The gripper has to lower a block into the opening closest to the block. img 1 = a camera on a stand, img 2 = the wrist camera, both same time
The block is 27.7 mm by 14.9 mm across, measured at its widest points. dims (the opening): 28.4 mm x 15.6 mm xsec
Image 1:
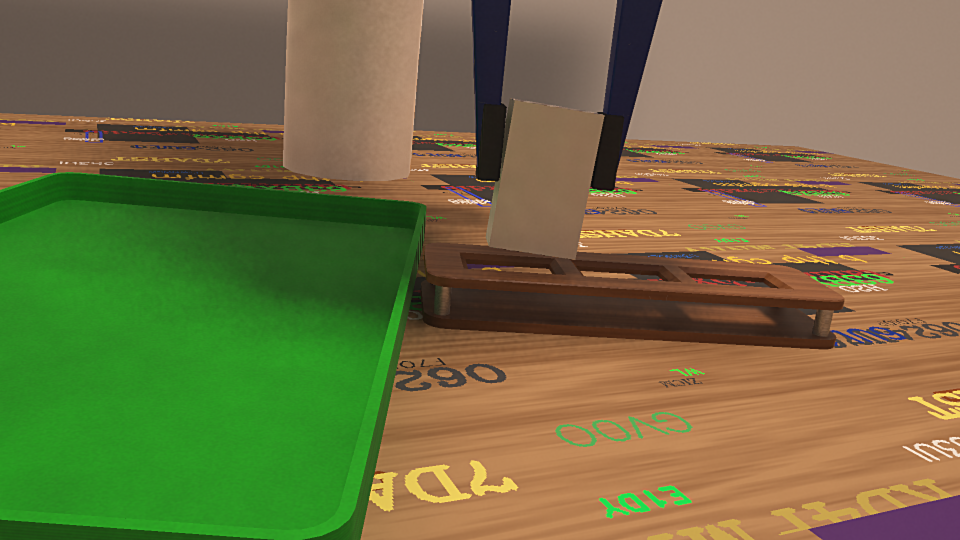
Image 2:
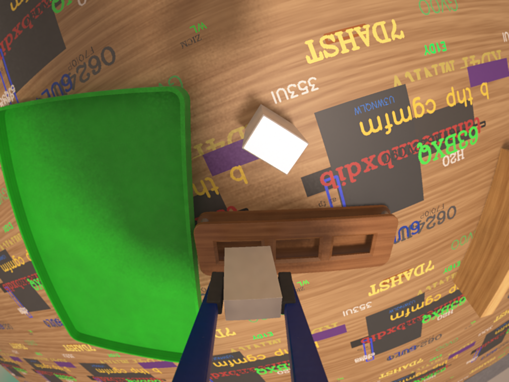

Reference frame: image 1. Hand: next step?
Swing the block's rear end 4.2° to the left and 2.5° nearer to the camera, pivoting on its tip. Twist it 2.1° anticlockwise, as seen from its rear end. Move the block 5.3 mm to the left and 1.5 mm nearer to the camera. Then slide it straight in.
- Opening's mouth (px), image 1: [511, 263]
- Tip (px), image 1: [529, 248]
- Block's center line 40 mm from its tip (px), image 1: [552, 124]
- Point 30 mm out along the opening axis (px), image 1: [521, 171]
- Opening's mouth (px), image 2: [239, 252]
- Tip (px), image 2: [247, 256]
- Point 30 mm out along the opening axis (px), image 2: [236, 284]
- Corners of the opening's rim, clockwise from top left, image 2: [216, 243], [261, 242], [261, 261], [218, 262]
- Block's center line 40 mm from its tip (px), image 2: [252, 301]
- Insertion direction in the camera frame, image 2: [0.00, -0.40, 0.92]
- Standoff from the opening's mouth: 5.2 mm
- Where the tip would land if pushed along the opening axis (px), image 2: [247, 251]
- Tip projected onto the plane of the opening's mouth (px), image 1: [527, 263]
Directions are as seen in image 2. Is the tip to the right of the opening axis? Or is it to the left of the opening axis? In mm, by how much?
Right, 5.4 mm
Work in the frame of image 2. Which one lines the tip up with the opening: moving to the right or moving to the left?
Left
